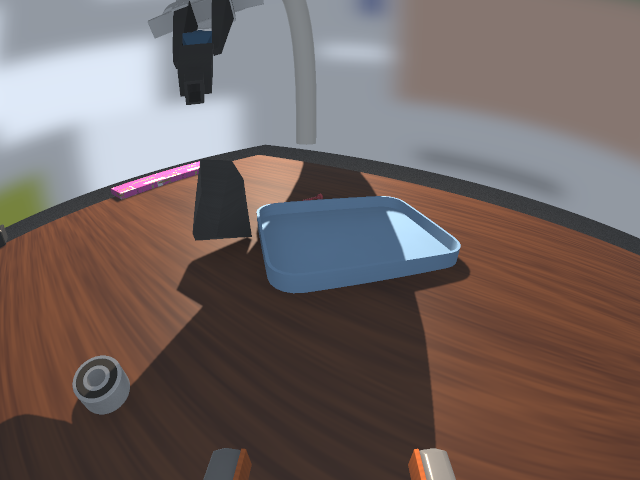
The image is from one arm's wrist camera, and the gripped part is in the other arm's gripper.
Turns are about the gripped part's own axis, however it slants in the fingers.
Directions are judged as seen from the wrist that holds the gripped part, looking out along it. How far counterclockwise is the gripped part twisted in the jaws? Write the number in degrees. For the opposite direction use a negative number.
+16

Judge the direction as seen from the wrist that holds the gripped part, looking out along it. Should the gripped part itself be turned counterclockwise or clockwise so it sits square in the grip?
Clockwise
